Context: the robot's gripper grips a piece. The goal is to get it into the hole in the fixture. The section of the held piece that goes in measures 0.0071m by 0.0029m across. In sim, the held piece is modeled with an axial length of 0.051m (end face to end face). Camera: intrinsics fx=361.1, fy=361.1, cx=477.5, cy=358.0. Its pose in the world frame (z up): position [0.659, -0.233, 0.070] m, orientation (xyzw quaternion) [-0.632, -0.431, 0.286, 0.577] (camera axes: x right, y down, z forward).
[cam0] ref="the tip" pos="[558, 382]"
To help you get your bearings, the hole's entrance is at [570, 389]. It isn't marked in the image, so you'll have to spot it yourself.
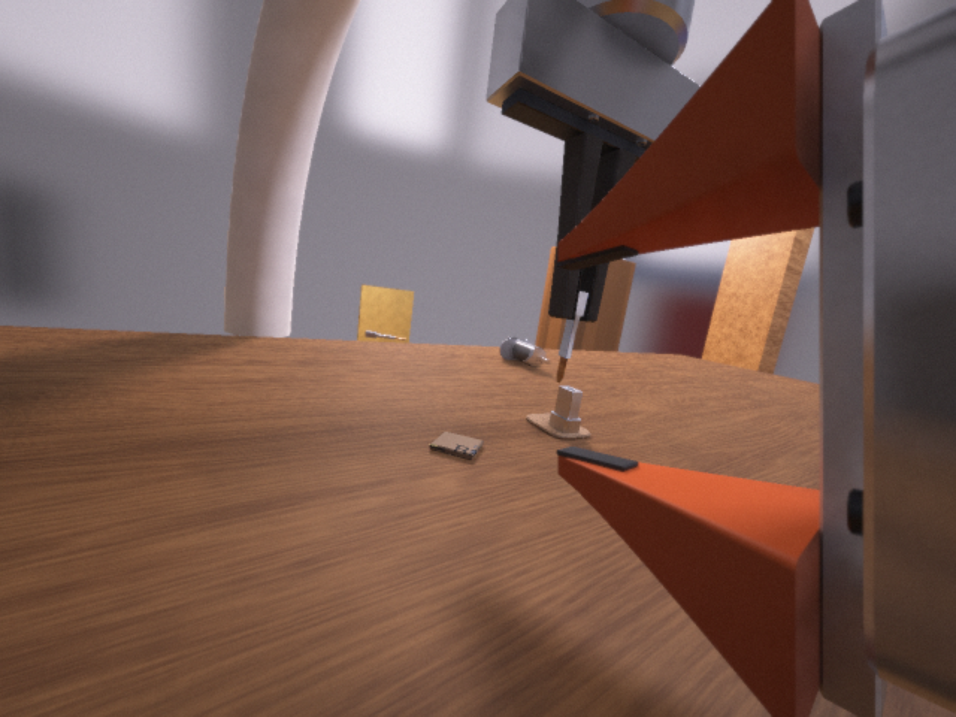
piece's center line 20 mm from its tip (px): [566, 347]
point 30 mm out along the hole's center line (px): [580, 336]
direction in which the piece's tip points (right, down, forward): [-0.18, 0.97, 0.17]
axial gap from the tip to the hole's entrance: 2.9 mm
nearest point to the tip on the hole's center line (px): [571, 384]
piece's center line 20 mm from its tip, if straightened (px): [564, 347]
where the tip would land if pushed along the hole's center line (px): [557, 387]

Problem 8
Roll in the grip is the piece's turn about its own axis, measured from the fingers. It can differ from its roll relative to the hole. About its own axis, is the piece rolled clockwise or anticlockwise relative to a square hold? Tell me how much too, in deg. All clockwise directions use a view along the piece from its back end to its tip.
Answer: Can't tell exactly from this view: probably between 62° clockwise and 8° clockwise. A closer look or another angle would help.

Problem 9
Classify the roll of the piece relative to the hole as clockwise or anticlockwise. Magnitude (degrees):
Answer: Unclear from this view: probably between 36° clockwise and 19° anticlockwise. I'd look again from closer, or from another side.

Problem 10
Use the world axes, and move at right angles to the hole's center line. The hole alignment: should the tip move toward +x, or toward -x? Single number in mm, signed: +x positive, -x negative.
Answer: 3.8

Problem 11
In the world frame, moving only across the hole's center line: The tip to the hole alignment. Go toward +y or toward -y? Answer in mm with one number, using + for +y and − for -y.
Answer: 6.5

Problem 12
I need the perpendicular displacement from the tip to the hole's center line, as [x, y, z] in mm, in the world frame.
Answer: [3.8, 6.5, 0.0]

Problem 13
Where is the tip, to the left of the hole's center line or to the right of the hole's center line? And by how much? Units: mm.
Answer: left, 7.3 mm

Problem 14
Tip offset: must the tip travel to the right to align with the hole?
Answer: yes

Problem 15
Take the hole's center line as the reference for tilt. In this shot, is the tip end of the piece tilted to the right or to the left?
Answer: It's tilted to the left.

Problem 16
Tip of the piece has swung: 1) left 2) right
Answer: 1

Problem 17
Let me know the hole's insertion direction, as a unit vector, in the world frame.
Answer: [0.00, 0.00, -1.00]
